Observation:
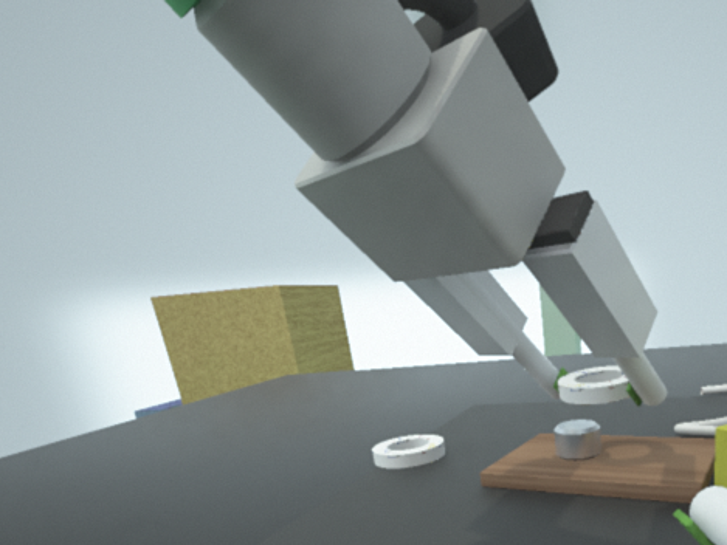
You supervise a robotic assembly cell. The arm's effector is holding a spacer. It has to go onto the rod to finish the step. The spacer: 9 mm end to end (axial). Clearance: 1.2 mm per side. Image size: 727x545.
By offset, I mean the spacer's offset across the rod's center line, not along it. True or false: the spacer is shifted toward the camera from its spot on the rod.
False
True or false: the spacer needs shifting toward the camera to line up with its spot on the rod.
True
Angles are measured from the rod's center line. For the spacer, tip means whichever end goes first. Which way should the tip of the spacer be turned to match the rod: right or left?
Left
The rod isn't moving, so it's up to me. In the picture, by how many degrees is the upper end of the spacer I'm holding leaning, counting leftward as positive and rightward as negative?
3.1°
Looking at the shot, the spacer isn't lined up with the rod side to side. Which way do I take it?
Left
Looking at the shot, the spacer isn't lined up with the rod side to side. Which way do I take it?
Left
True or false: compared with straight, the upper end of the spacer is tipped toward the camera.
True
